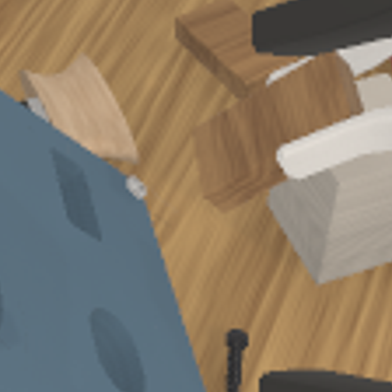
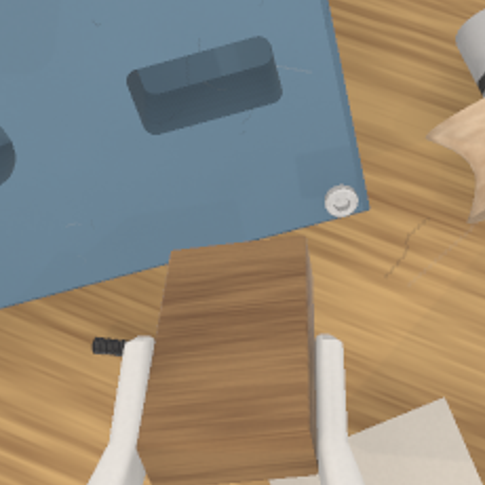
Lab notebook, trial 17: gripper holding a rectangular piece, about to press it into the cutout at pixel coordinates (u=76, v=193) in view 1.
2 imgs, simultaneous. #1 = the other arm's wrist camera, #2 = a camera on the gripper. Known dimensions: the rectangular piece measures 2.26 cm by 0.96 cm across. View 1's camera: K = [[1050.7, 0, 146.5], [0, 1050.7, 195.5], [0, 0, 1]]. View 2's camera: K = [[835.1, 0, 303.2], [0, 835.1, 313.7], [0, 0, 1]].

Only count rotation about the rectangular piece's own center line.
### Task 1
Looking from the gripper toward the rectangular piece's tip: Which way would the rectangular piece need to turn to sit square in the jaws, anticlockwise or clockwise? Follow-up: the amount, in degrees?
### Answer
clockwise, 7.7 deg
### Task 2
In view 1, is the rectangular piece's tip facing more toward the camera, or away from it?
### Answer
away
